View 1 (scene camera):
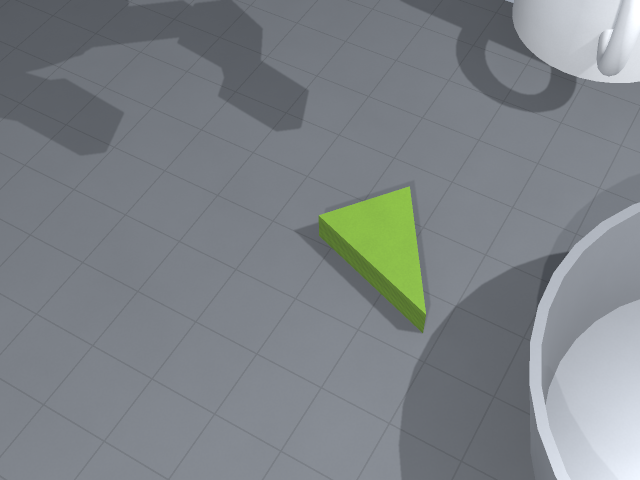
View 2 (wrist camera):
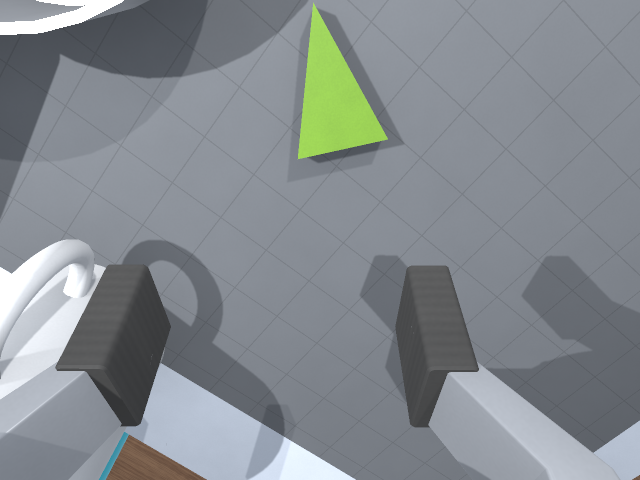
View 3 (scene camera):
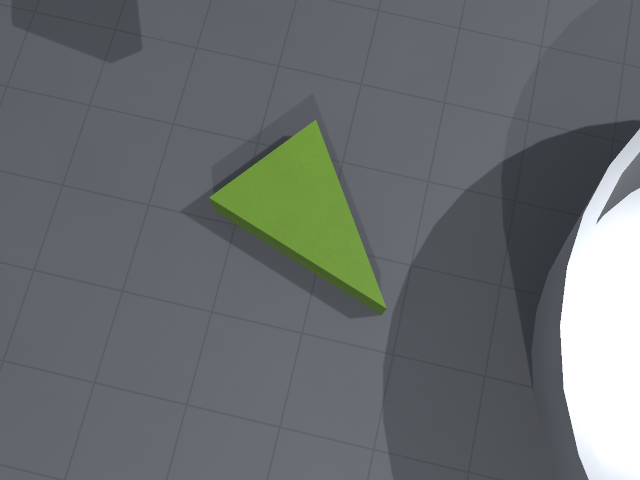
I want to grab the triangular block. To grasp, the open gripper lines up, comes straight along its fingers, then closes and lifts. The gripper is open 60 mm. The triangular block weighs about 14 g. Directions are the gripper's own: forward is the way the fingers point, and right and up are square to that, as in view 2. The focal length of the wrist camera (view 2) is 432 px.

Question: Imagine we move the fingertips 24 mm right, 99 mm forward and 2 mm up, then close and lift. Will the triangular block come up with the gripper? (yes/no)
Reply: yes

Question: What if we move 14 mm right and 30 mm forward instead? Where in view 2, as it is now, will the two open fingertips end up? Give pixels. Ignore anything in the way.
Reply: [233, 220] and [431, 221]

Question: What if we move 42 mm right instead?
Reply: [326, 298] and [565, 299]

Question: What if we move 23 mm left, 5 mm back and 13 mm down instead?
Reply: [78, 346] and [307, 346]
